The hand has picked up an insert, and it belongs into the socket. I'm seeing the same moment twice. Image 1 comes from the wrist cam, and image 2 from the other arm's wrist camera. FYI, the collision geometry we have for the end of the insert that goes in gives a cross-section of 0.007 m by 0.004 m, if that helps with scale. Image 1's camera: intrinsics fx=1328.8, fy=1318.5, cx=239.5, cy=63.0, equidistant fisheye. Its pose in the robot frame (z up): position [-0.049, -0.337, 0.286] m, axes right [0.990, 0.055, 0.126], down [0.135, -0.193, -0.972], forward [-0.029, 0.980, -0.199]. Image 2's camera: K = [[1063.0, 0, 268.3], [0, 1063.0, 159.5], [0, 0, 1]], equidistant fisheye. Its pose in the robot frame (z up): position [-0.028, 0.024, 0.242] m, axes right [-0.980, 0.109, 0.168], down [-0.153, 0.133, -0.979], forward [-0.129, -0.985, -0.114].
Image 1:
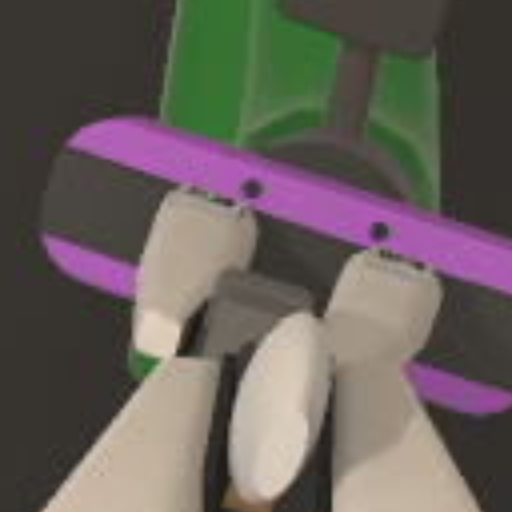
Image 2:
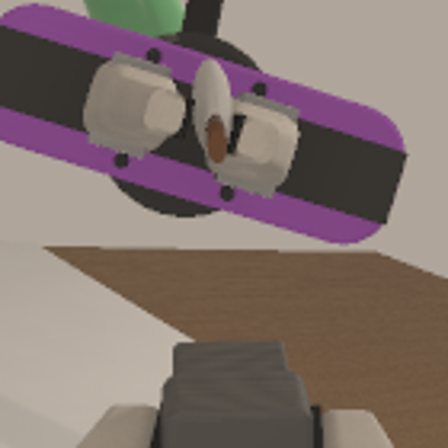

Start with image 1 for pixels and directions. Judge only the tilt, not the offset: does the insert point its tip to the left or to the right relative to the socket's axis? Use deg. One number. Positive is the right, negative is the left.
-1
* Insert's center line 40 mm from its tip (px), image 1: (280,434)
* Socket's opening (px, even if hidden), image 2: (229,398)
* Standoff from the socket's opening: 62.8 mm
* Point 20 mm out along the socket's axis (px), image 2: (223,339)

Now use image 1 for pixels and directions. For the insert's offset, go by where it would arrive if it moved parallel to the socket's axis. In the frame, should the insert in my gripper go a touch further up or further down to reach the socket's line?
down

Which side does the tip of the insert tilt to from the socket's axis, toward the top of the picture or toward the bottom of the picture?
Down

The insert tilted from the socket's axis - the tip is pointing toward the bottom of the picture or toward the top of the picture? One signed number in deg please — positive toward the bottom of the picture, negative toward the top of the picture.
+2
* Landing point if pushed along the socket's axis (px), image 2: (234,266)
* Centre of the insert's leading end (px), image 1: (276,345)
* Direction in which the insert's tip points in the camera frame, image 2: [0.09, 0.32, -0.94]
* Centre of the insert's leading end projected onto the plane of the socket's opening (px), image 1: (279,252)
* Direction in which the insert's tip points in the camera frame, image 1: [0.02, -0.01, 1.00]
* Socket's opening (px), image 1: (247,362)
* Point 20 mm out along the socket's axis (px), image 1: (244,395)

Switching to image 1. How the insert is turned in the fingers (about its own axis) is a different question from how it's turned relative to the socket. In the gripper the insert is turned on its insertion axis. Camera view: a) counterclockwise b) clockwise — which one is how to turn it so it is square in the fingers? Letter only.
a
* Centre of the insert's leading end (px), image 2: (217,147)
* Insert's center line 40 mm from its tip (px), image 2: (210,93)

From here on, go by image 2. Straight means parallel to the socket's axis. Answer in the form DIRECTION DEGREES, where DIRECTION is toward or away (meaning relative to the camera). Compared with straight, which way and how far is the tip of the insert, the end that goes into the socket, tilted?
away 3

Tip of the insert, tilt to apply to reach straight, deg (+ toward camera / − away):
3°

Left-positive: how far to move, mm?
2.9 mm

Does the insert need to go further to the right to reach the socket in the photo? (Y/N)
N
